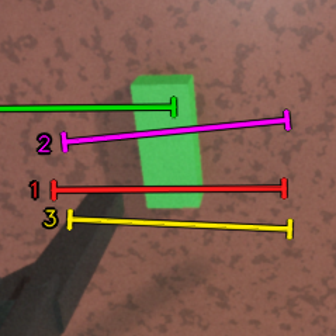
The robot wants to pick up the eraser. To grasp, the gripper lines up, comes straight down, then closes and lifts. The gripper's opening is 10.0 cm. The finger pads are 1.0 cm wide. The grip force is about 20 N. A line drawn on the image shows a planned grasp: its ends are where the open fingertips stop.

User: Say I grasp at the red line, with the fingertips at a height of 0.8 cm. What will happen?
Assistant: It's held firmly, and lifts cleanly.
